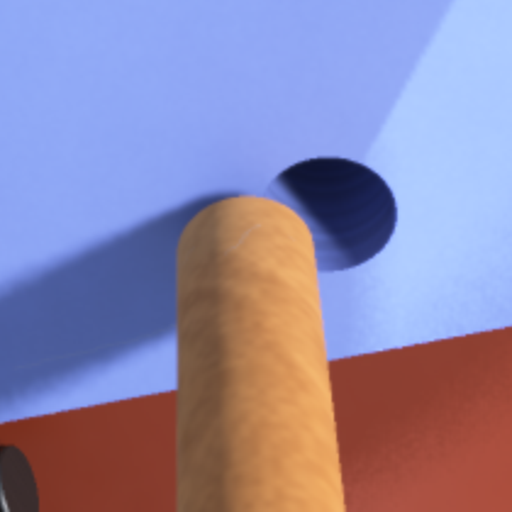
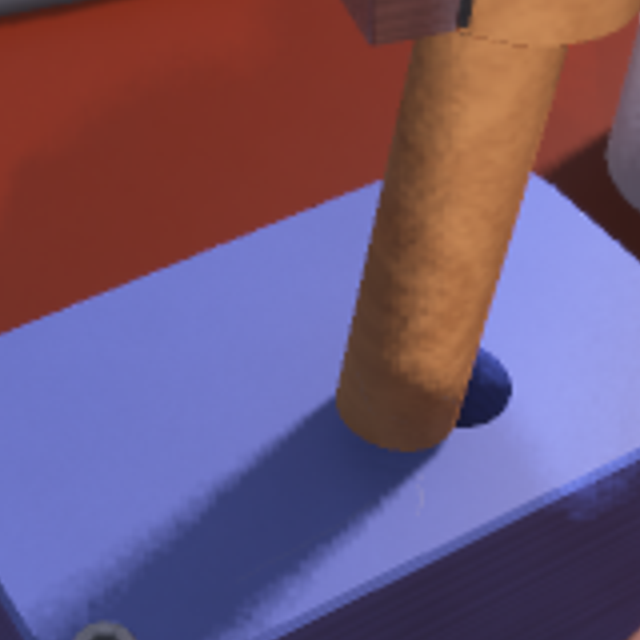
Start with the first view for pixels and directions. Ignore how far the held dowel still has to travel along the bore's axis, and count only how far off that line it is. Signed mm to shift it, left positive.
-7.7 mm
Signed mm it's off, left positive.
7.7 mm
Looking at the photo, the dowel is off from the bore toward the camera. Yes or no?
No
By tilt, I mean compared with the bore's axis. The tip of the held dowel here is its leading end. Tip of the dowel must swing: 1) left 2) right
2
